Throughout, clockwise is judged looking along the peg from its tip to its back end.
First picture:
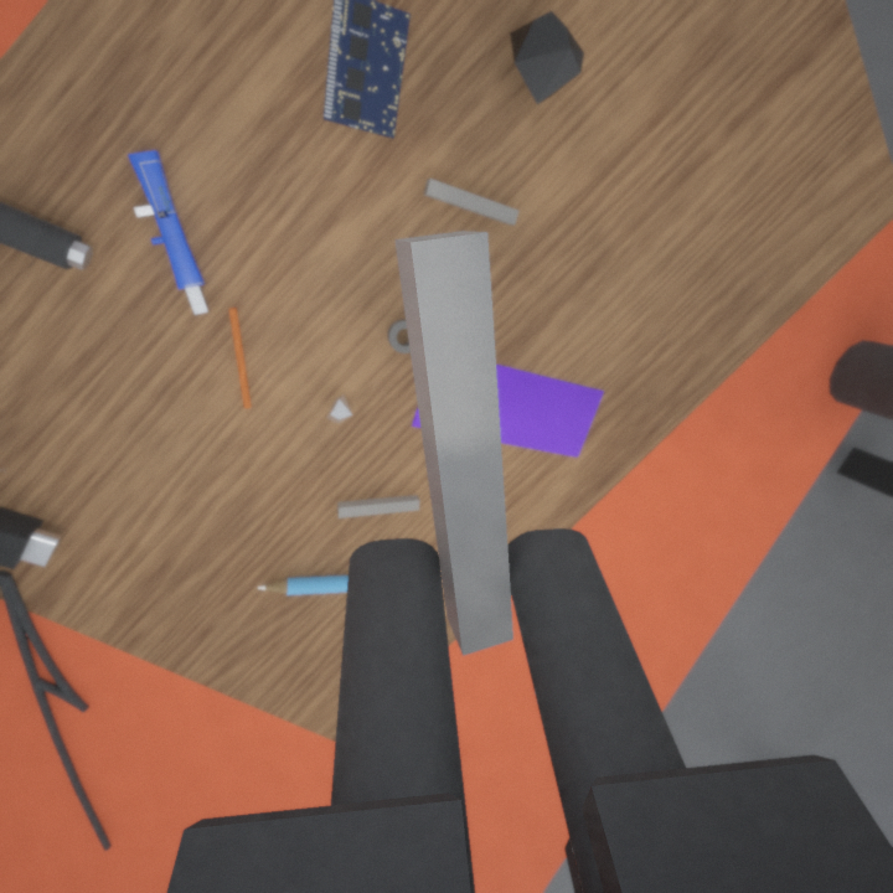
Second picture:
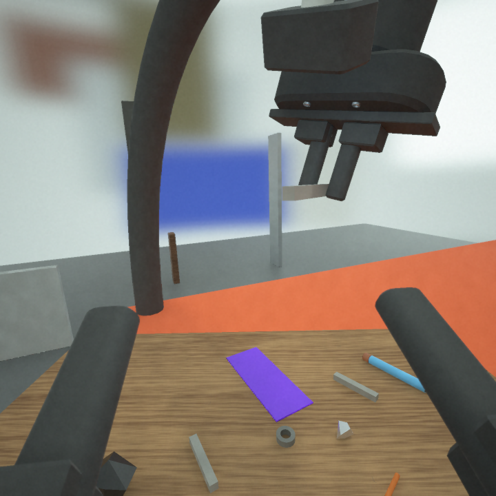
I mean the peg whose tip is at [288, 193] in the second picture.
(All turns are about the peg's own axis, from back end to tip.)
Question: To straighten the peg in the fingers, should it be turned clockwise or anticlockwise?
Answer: clockwise

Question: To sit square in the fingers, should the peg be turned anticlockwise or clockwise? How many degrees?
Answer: clockwise, 11°
